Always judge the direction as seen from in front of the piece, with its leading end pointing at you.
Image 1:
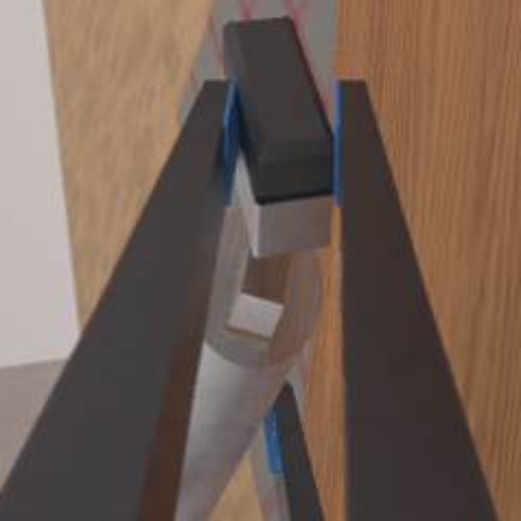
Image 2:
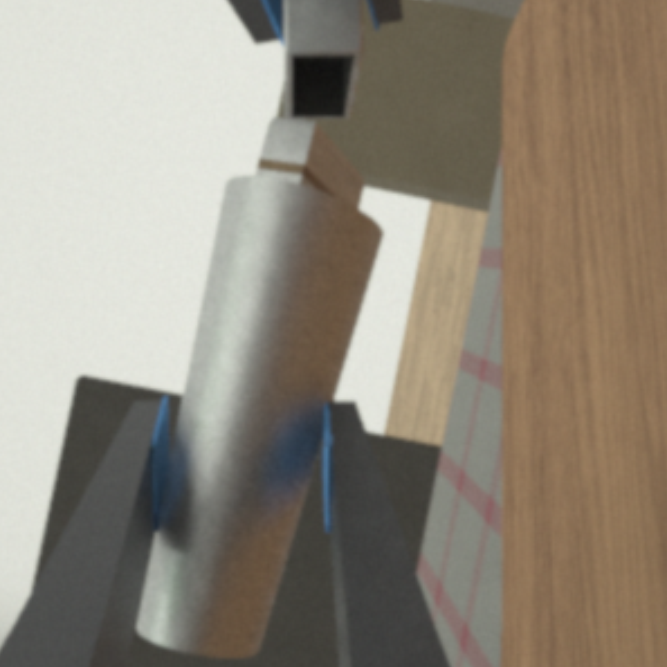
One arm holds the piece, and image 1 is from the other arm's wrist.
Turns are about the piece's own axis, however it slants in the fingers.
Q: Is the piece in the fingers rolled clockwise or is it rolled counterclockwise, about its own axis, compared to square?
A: Clockwise
